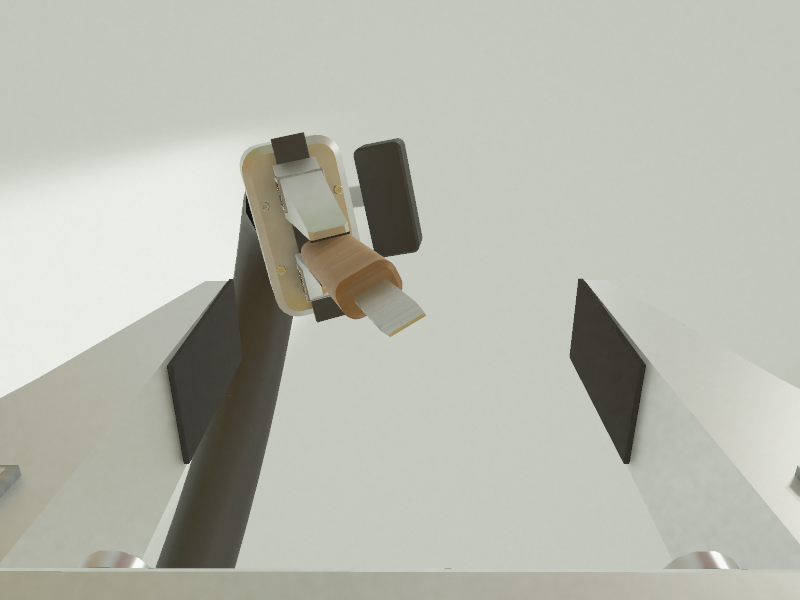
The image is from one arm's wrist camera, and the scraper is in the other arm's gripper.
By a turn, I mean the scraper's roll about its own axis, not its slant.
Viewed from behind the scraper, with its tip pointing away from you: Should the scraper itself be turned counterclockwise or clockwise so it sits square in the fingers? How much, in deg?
15° counterclockwise
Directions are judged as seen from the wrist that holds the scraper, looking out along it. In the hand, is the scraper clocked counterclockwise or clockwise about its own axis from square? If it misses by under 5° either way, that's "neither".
clockwise
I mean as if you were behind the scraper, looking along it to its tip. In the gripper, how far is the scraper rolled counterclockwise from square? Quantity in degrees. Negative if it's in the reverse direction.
-15
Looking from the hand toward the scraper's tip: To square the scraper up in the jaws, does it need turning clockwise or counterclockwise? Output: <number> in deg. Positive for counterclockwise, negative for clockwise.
15
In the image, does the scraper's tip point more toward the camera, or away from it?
toward
